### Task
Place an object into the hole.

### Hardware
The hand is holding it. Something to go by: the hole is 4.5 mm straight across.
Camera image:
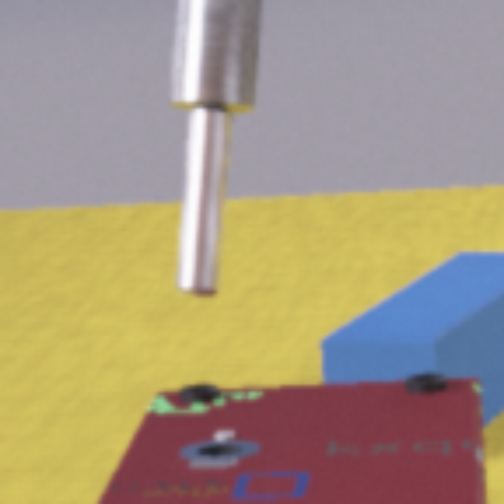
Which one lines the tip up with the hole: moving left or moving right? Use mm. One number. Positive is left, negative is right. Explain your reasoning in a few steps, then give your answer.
Tip at (197, 295), hole at (220, 450)
Gap along the axis ≈ 15.2 mm
Pushed straight in, it lands at (208, 451)
Its miss has a component of 11.7 px left
Scale that way ≈ 10.51 px/mm
Offset = 11.7 / 10.51 = 1.1 mm
Final answer: -1.1
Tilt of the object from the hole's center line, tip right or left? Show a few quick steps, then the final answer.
Tip at (197, 295)
20 mm back along its center line: (213, 86)
If it were straight, that would be at (181, 84)
The difference has a component of 32.1 px right
At about 10.7 px/mm, that's 32.1 / 10.7 = 3.0 mm
Its top leans asin(3.0 / 20) = 9° that way, so its tip points left
Final answer: Left
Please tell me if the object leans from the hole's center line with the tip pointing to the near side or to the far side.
Near side
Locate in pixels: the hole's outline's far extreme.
(219, 445)
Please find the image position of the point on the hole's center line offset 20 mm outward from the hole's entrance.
(205, 244)
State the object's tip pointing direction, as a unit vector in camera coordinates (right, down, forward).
[-0.08, 1.00, -0.04]
